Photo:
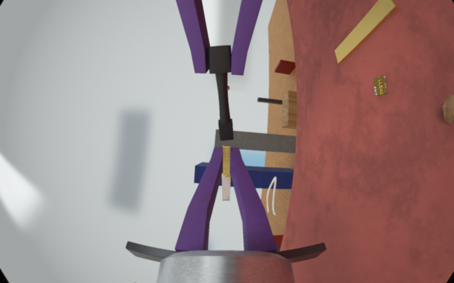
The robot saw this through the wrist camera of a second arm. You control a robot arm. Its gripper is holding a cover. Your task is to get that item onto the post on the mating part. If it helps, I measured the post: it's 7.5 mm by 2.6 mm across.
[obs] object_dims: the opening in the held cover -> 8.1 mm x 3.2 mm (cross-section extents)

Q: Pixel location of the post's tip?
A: [226, 145]
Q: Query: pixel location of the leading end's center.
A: [226, 138]
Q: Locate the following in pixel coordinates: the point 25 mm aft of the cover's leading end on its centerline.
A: [224, 115]
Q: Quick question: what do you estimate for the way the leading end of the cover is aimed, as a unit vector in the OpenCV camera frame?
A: [0.06, 0.82, 0.57]
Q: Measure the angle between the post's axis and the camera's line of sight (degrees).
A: 51
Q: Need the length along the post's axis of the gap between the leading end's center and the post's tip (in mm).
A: 7.0
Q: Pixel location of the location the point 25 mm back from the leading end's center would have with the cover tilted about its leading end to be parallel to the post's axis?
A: [226, 115]
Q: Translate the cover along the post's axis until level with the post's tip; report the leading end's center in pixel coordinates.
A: [226, 143]
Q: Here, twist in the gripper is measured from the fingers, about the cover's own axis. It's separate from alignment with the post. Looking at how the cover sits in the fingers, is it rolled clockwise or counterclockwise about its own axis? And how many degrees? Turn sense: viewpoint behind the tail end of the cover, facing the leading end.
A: Can't tell exactly from this view: probably between 11° clockwise and 18° counterclockwise. I'd look again from closer, or from another side.
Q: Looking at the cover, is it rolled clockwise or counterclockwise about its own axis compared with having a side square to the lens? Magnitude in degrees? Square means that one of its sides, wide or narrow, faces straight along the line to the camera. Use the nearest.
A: Hard to tell from this view: probably between 19° clockwise and 10° counterclockwise. I'd look again from closer, or from another side.
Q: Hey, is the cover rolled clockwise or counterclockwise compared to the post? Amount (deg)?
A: Unclear from this view: somewhere between 12° clockwise and 16° counterclockwise. I'd look again from closer, or from another side.
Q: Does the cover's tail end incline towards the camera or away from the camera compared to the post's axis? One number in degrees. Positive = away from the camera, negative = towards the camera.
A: 1
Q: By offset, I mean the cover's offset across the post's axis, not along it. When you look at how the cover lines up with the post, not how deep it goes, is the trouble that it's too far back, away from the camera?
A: Yes
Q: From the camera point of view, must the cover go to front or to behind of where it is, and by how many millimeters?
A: To front, 3.3 mm
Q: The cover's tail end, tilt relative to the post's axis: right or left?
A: left
